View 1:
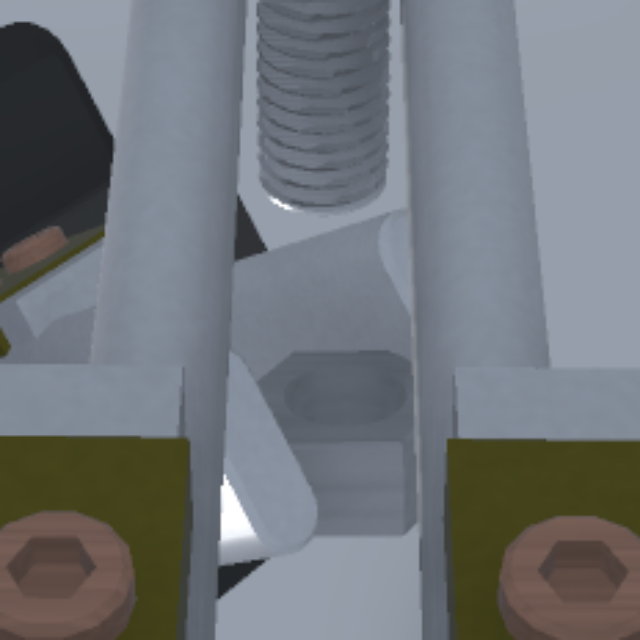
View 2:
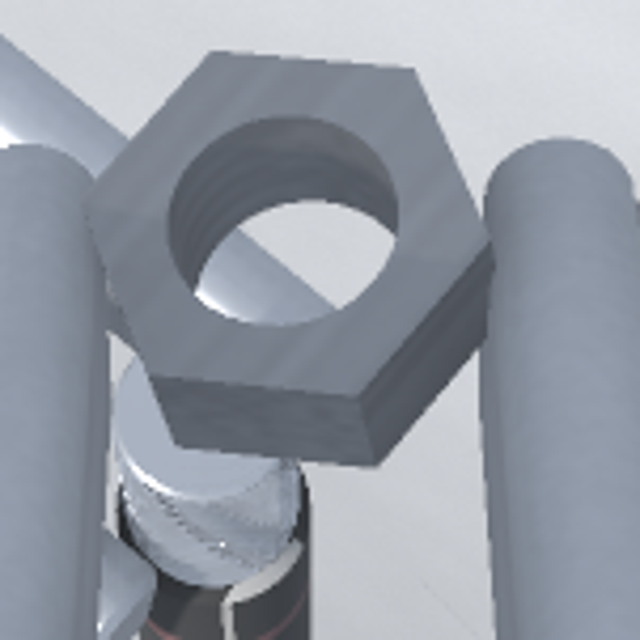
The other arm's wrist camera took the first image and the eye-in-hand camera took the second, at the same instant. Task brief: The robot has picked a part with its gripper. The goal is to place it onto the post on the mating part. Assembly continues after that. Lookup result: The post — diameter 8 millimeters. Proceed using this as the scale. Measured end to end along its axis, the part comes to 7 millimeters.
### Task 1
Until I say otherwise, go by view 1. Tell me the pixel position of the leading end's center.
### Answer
[345, 395]
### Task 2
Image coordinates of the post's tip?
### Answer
[323, 182]
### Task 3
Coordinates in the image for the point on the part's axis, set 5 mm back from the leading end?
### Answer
[346, 460]
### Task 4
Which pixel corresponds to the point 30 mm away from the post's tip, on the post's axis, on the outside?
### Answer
[322, 555]
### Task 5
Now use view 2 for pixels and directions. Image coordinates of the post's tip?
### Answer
[203, 411]
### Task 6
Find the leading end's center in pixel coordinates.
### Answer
[305, 301]
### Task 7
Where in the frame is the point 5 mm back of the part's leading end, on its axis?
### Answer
[288, 241]
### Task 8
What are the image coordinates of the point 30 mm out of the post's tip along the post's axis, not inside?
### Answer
[177, 163]
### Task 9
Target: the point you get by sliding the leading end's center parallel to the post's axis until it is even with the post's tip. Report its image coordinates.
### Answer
[307, 450]
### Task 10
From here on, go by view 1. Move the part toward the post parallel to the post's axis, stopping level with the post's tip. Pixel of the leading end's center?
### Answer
[346, 142]
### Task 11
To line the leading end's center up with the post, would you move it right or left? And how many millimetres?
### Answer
left, 1 mm
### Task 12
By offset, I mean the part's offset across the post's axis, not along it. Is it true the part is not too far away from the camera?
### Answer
No
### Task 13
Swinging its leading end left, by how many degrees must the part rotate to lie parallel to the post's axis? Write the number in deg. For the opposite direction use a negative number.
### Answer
-1.3
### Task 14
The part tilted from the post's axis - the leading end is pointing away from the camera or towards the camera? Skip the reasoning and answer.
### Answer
away
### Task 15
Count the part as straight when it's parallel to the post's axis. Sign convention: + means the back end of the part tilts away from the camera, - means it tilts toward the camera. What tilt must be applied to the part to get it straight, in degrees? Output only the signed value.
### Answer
+9.6
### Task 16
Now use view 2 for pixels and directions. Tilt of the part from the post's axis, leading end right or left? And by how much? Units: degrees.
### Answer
right, 6.2°
